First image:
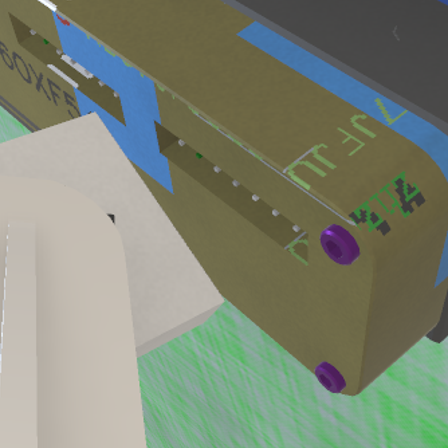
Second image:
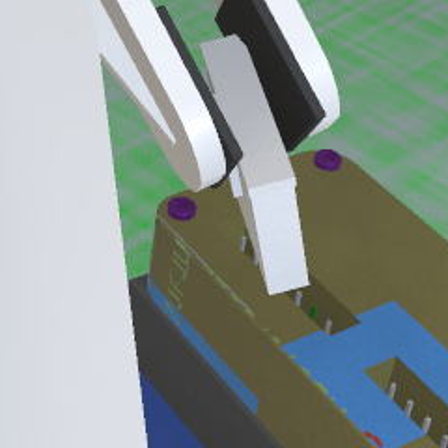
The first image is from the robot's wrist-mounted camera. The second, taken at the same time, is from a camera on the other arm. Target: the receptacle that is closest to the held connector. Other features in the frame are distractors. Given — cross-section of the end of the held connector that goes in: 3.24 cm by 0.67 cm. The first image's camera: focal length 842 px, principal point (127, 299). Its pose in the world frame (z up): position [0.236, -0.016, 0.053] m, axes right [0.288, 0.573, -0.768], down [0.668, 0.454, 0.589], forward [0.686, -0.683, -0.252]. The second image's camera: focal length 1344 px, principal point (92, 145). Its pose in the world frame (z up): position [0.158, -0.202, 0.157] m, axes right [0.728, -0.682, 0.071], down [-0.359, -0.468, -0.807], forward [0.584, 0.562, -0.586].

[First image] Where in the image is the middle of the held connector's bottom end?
(151, 215)
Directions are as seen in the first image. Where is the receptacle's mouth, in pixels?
(227, 189)
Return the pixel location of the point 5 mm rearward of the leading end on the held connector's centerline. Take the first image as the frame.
(122, 227)
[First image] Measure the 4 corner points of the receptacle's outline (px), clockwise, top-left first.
(153, 119), (308, 234), (307, 266), (159, 152)
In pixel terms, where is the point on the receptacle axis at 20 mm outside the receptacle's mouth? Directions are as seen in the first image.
(125, 266)
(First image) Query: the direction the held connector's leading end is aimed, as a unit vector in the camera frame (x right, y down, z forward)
[0.78, -0.38, 0.50]
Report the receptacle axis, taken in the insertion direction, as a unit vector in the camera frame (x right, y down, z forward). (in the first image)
[0.77, -0.59, 0.25]
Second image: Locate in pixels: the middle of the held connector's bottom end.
(264, 218)
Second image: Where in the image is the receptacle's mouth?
(286, 271)
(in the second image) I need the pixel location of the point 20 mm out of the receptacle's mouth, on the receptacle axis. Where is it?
(304, 183)
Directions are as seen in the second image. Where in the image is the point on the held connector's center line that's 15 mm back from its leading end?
(254, 159)
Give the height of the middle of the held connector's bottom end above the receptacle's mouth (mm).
14
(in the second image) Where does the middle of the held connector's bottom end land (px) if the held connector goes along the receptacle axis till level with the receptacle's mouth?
(252, 281)
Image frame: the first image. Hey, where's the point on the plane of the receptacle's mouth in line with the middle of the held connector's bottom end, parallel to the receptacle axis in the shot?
(227, 159)
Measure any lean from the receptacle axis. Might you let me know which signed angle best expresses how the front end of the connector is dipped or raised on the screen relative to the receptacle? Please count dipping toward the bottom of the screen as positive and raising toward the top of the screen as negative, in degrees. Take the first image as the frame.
+11.0°
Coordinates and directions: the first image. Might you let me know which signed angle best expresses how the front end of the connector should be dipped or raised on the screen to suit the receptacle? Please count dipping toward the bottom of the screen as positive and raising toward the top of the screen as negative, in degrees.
-11.0°
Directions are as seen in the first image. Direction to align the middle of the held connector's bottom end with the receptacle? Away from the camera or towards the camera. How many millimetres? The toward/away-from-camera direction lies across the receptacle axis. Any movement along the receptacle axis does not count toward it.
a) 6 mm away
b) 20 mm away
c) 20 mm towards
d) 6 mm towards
a
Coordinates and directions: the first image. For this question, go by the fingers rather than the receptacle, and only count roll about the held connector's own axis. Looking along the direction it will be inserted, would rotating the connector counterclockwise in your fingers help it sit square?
Yes
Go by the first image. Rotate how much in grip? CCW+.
+15.2°
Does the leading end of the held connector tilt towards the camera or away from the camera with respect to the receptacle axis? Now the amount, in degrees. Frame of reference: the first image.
15.2 deg away
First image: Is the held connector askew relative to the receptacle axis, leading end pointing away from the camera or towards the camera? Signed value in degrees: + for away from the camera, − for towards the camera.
15.2
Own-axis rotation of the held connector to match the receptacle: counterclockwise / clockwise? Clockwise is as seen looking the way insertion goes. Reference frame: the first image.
Counterclockwise
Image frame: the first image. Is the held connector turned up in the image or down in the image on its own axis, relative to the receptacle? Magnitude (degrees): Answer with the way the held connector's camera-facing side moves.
22.4 deg down
